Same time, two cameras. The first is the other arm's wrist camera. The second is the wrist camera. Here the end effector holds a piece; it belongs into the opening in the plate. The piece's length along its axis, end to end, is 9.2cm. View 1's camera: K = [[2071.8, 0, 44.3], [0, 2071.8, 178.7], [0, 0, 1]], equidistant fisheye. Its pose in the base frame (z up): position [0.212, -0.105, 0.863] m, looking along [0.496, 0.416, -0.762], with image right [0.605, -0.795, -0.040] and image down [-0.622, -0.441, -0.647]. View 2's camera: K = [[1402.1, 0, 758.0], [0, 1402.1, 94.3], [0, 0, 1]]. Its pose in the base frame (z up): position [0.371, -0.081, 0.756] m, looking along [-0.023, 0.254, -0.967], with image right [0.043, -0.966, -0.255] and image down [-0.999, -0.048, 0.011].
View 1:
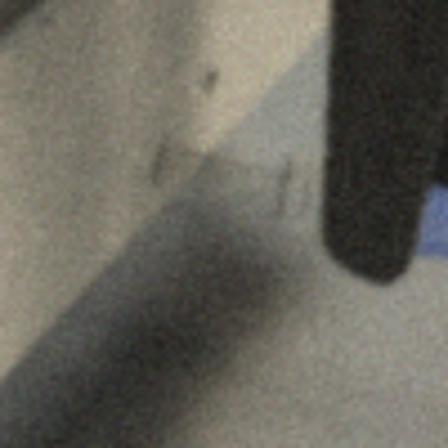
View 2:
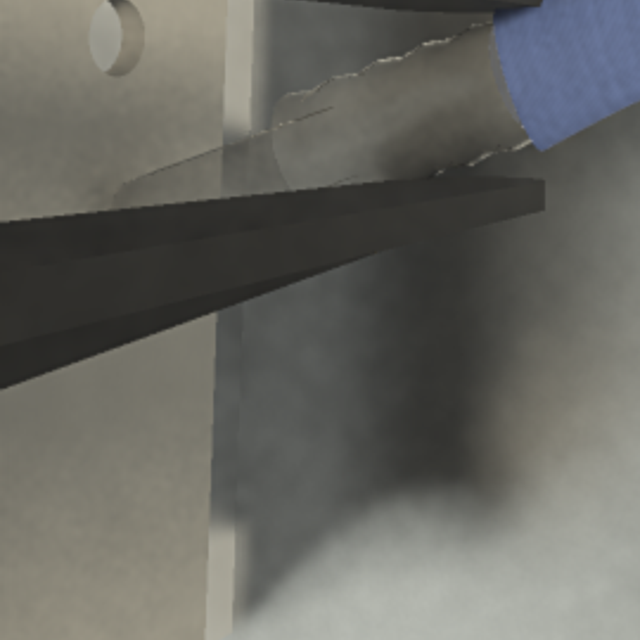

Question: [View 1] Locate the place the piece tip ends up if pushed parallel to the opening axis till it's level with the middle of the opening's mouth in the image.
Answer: [142, 157]
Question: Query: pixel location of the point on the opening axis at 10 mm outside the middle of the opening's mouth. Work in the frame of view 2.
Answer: [223, 41]
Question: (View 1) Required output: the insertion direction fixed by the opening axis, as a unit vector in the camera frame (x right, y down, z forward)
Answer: [-0.80, -0.44, 0.42]
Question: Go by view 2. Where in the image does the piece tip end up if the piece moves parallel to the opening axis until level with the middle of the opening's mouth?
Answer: [112, 213]
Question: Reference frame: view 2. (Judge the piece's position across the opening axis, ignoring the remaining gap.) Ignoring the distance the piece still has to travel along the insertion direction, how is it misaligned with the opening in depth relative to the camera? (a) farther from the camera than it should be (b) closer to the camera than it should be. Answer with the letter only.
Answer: a
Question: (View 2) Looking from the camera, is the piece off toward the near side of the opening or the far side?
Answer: Far side
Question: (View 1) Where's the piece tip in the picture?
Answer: [157, 165]
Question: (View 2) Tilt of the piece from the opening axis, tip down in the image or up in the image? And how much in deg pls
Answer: down, 21°
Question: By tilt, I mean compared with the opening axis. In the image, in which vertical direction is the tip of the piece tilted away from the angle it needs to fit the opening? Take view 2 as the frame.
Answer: Down
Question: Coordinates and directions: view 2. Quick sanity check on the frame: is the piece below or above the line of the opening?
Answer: Below
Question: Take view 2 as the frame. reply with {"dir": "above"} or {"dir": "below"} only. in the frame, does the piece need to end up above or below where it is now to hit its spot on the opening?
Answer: {"dir": "above"}
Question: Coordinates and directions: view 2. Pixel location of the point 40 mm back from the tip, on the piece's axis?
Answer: [573, 59]
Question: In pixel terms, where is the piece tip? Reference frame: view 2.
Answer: [138, 215]
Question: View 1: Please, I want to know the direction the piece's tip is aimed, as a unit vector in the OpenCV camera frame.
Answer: [-0.96, -0.20, 0.20]
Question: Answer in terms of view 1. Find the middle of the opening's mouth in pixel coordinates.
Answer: [205, 90]
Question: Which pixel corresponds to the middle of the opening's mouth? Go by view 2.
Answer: [117, 36]
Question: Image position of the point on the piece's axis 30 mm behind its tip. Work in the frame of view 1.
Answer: [383, 211]
